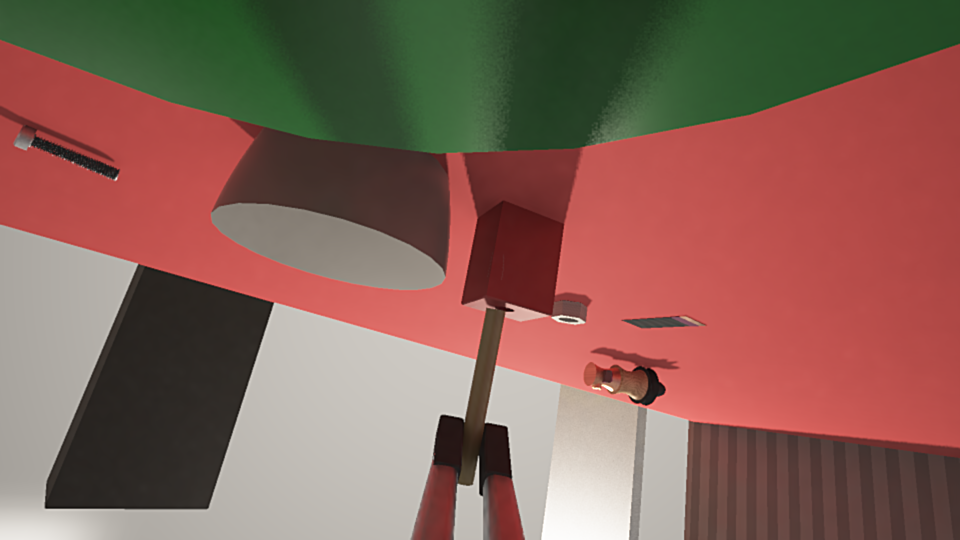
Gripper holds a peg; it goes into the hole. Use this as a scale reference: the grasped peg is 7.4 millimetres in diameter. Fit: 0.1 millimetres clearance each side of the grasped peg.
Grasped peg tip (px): (496, 309)
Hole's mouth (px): (504, 309)
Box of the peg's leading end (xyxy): [486, 307, 505, 311]
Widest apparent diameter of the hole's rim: 20 px
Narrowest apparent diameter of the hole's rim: 4 px
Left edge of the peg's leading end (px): (486, 307)
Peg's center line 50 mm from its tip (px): (469, 446)
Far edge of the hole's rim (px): (504, 311)
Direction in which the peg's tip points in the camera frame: [0.19, -0.98, 0.11]
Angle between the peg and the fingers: 66 deg
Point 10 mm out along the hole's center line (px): (500, 335)
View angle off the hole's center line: 77 deg
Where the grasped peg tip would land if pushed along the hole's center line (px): (496, 306)
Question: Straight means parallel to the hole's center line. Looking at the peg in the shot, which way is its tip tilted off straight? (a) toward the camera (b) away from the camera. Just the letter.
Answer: a
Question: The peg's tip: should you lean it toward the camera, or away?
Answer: away
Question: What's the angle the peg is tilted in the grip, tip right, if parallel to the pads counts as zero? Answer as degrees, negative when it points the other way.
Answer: 0
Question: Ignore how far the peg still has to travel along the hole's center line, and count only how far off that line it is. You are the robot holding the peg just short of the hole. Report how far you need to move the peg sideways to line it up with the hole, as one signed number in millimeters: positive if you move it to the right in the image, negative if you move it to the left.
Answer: +3.1 mm
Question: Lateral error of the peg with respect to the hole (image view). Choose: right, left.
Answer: Left
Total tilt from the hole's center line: 11 deg
